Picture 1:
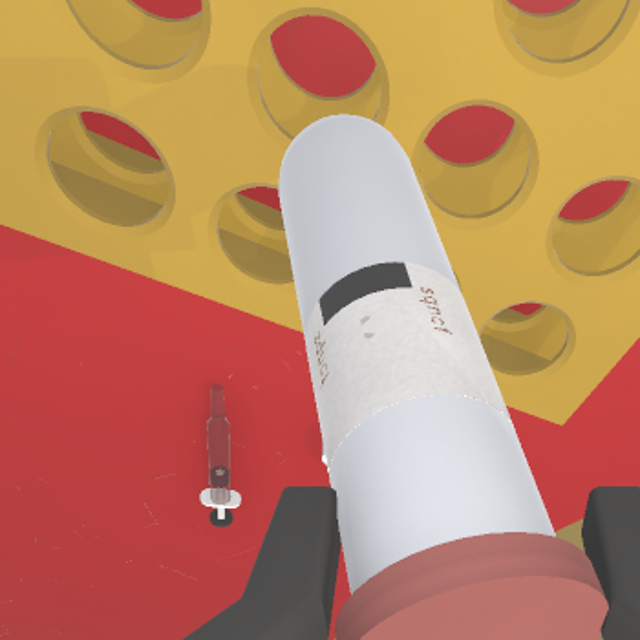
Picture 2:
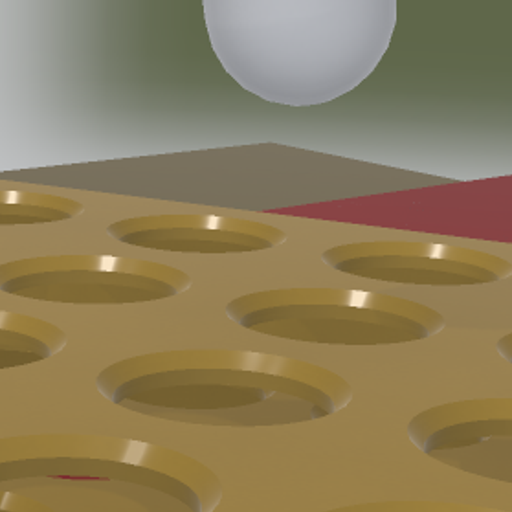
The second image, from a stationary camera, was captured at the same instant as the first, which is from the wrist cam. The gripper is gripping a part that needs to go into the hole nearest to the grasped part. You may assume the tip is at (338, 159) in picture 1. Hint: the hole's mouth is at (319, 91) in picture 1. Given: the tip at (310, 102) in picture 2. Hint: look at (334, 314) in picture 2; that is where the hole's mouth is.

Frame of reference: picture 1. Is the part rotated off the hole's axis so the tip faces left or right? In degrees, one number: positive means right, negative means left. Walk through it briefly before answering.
Tip at (338, 159)
50 mm back along its center line: (383, 318)
If it were straight, that would be at (327, 316)
The difference has a component of 55.9 px right
At about 6.37 px/mm, that's 55.9 / 6.37 = 8.8 mm
Its rear end leans asin(8.8 / 50) = 10° that way, so its tip points left
Answer: -10

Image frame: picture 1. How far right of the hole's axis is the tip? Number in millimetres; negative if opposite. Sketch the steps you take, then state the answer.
Tip at (338, 159), hole at (319, 91)
Gap along the axis ≈ 29.6 mm
Pushed straight in, it lands at (343, 94)
Its miss has a component of 24.4 px right
Scale that way ≈ 4.63 px/mm
Offset = 24.4 / 4.63 = 5.3 mm
Answer: +5.3
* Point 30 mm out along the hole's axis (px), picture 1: (311, 158)
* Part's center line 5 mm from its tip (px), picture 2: (306, 65)
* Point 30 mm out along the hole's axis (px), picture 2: (350, 101)
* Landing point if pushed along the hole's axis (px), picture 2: (297, 312)
